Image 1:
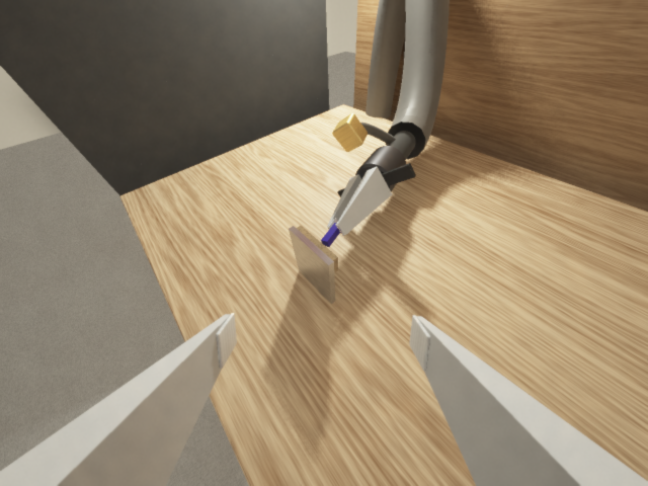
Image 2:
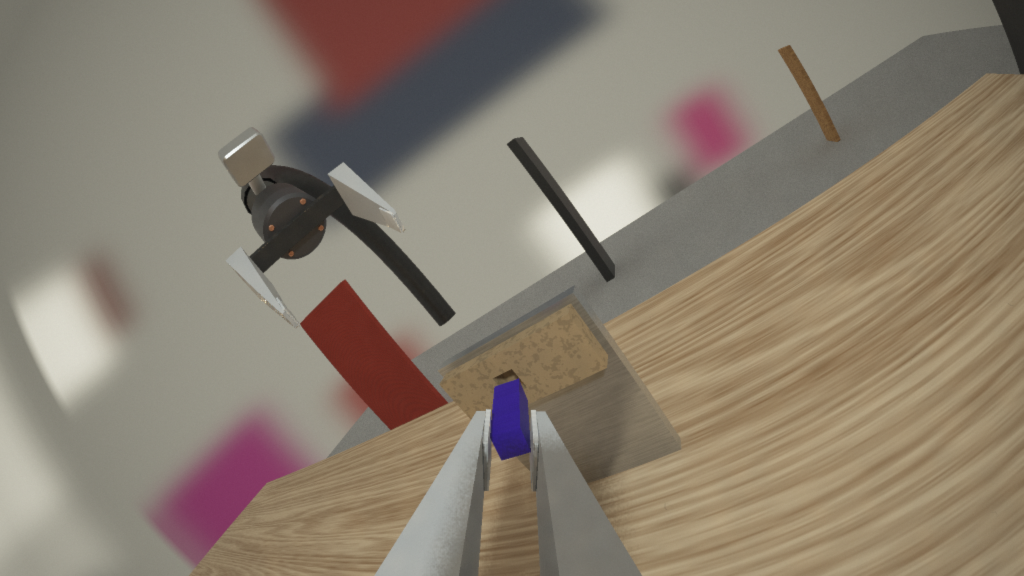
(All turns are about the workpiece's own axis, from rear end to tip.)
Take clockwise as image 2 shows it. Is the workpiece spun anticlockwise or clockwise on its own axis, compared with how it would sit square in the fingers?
anticlockwise
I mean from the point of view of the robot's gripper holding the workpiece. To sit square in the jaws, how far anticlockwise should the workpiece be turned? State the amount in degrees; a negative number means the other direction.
-21
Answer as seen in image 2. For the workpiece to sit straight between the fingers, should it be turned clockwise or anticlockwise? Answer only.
clockwise
